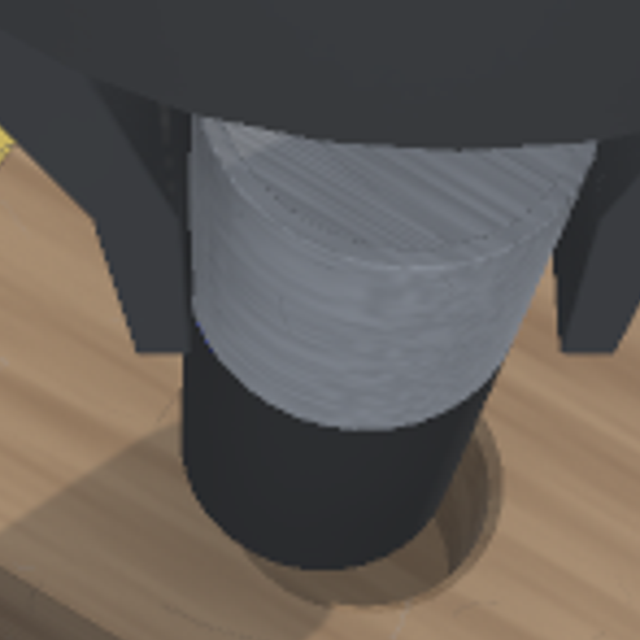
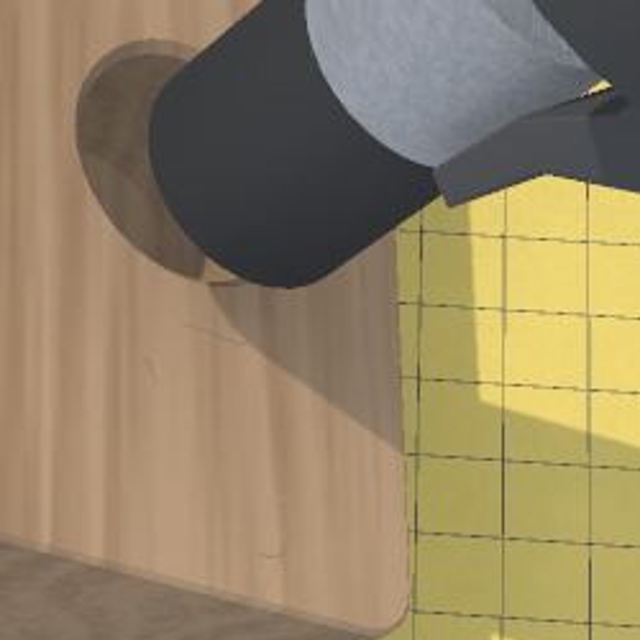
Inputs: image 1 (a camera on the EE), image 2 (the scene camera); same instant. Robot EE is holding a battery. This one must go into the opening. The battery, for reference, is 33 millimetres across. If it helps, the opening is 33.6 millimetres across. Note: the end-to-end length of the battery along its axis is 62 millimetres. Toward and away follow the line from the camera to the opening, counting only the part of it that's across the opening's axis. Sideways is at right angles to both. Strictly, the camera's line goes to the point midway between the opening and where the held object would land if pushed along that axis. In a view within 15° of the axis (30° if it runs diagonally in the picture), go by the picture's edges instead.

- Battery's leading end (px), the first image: [317, 443]
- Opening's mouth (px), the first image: [361, 476]
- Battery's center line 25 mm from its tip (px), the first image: [344, 329]
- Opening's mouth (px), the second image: [191, 161]
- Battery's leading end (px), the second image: [252, 174]
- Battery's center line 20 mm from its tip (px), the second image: [343, 104]
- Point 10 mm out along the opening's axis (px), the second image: [234, 127]
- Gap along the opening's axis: 8.8 mm
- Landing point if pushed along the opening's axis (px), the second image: [214, 204]
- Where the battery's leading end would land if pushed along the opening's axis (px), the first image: [310, 476]
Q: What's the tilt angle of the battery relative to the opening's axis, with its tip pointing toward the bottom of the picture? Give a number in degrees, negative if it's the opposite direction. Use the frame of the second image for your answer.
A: 0.0
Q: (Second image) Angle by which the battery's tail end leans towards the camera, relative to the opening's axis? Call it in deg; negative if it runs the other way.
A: 0.0
